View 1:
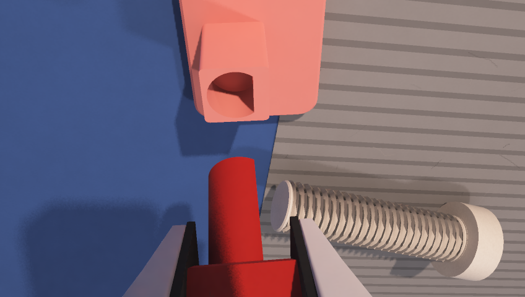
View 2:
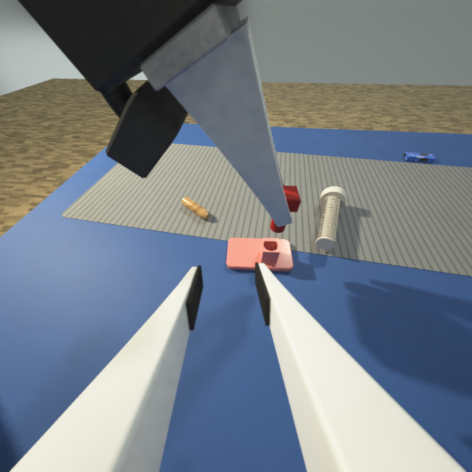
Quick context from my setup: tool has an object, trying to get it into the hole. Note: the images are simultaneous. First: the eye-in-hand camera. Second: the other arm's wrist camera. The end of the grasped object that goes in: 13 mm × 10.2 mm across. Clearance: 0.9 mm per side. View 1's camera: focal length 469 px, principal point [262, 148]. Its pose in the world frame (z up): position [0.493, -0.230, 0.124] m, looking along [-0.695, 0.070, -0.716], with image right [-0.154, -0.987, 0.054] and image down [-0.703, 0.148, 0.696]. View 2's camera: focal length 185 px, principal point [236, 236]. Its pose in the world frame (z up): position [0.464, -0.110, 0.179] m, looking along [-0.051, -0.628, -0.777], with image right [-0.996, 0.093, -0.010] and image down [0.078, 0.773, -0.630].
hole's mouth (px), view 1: [235, 95]
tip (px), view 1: [238, 177]
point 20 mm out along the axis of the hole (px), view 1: [236, 150]
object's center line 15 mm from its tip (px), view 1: [241, 234]
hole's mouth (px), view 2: [270, 244]
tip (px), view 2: [277, 227]
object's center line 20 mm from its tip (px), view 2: [281, 210]
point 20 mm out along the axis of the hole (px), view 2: [273, 232]
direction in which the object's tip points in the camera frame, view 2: [-0.01, 0.65, 0.76]
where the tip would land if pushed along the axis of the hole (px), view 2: [273, 244]
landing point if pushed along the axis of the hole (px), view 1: [236, 103]
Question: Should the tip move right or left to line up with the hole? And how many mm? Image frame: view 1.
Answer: 0 mm
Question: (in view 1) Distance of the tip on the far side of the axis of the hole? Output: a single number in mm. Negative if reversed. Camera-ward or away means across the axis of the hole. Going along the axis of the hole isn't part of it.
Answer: 2
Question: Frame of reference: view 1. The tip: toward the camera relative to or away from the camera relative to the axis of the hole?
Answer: away
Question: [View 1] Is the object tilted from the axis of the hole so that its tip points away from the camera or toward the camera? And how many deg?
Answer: toward, 1°
